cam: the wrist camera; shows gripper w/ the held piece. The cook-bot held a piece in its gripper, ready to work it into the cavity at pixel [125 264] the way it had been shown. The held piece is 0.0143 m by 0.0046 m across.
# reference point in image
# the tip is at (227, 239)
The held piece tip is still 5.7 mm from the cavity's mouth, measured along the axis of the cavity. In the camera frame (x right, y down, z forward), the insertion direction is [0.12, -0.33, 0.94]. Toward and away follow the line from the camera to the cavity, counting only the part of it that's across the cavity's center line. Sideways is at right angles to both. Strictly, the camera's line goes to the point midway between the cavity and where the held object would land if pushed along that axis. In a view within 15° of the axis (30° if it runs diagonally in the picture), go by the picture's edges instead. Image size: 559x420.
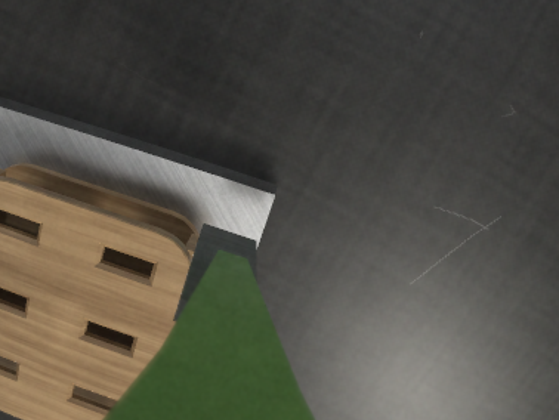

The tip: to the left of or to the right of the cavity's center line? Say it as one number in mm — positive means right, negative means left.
20.4

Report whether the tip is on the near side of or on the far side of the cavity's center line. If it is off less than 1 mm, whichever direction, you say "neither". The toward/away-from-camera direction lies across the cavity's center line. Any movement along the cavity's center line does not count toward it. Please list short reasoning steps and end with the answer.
Tip at (227, 239), cavity at (125, 264)
Gap along the axis ≈ 5.7 mm
Pushed straight in, it lands at (230, 232)
Its miss has a component of 80.3 px to the near side
Scale that way ≈ 3.35 px/mm
Offset = 80.3 / 3.35 = 24.0 mm
Answer: near side

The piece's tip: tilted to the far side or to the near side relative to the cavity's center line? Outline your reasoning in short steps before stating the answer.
If it were straight, the piece would be seen about 22° from end-on
It's seen about 17° from end-on
Its rear end leans 22 - 17 = 5° to the near side, so its tip points to the far side
Answer: far side
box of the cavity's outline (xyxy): [98, 247, 152, 281]
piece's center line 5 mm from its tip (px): (226, 245)
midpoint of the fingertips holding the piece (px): (222, 281)
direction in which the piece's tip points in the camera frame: [0.03, -0.27, 0.96]
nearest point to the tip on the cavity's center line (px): (119, 272)
